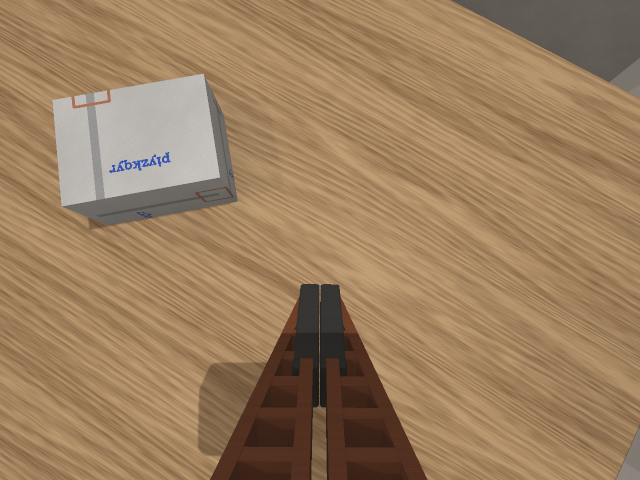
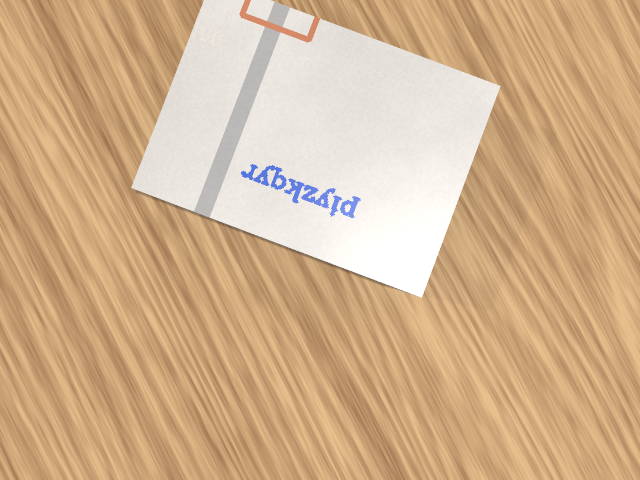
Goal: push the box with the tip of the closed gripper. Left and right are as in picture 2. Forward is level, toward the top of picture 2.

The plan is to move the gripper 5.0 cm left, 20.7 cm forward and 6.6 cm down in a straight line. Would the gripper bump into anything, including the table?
No
